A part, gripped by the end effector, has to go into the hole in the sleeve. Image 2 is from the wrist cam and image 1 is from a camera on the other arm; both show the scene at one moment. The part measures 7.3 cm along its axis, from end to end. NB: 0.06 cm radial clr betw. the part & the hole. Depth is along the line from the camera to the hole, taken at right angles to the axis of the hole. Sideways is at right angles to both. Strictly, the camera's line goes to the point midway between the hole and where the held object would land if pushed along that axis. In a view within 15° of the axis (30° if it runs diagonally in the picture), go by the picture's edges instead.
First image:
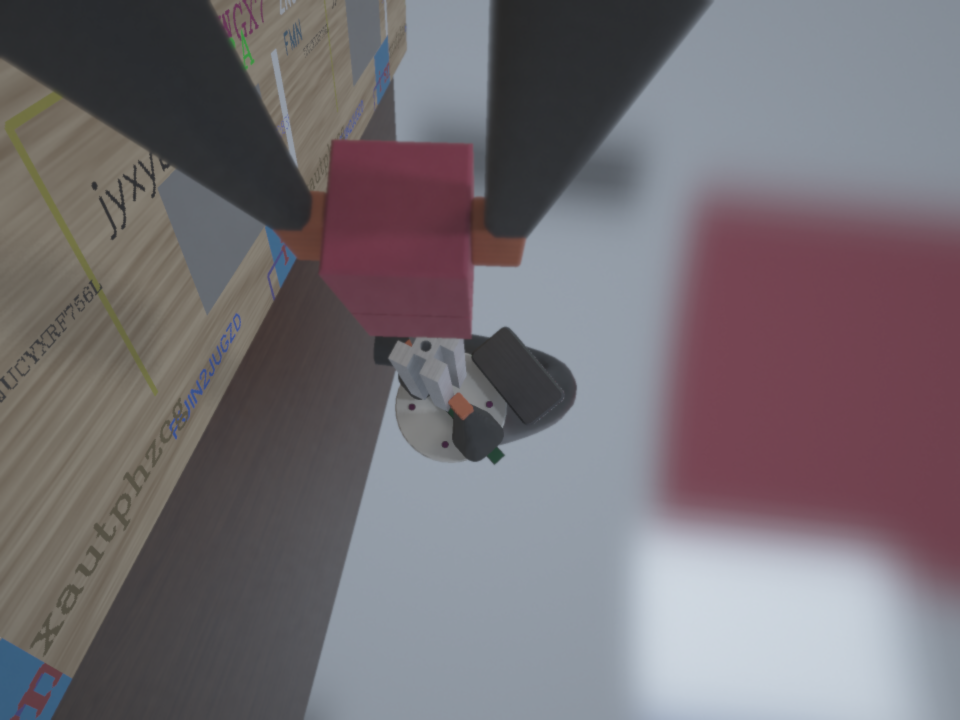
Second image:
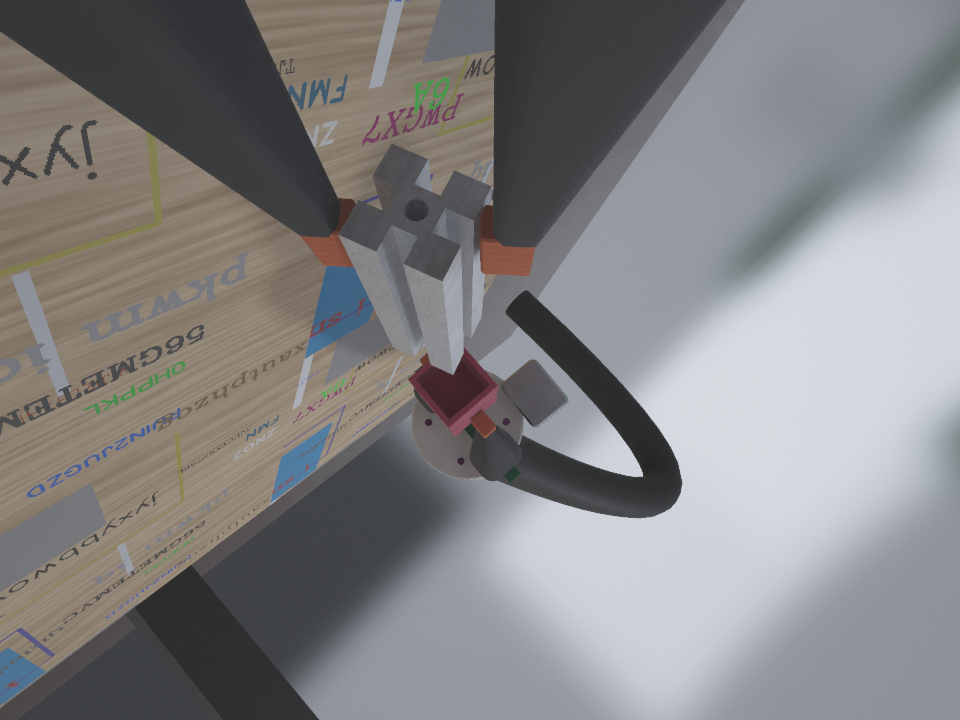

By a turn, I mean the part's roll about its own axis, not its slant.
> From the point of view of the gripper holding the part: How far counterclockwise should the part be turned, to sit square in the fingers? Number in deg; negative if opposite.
22
